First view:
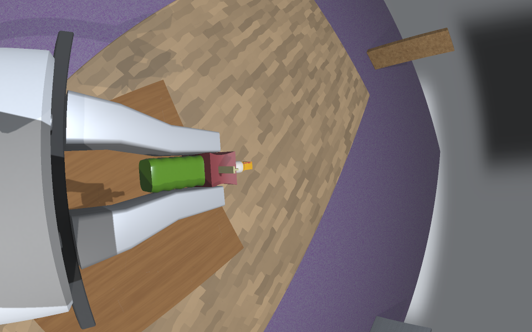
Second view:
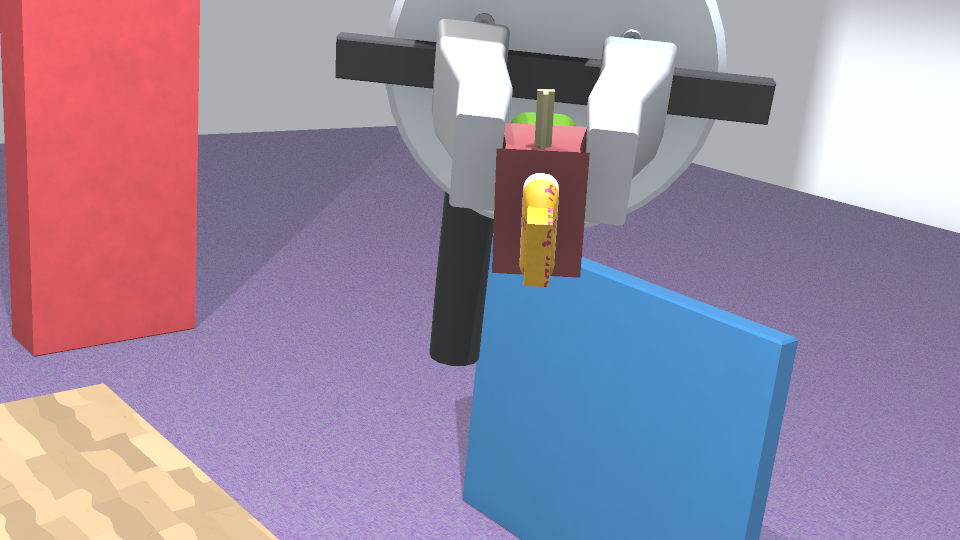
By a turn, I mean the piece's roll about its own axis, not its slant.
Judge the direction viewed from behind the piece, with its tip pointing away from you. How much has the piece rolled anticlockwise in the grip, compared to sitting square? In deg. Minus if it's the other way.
-3
